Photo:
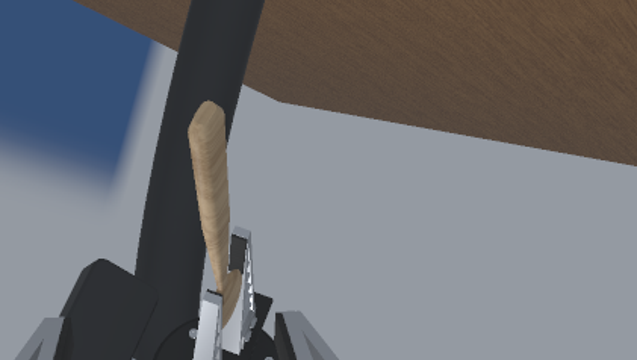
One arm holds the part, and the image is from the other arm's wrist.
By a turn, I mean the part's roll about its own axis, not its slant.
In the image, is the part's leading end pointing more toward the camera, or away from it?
Toward
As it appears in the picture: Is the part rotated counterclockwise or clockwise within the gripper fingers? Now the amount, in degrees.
Clockwise, 8.3°
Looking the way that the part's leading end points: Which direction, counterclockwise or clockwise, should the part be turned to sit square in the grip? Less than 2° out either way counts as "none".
Clockwise
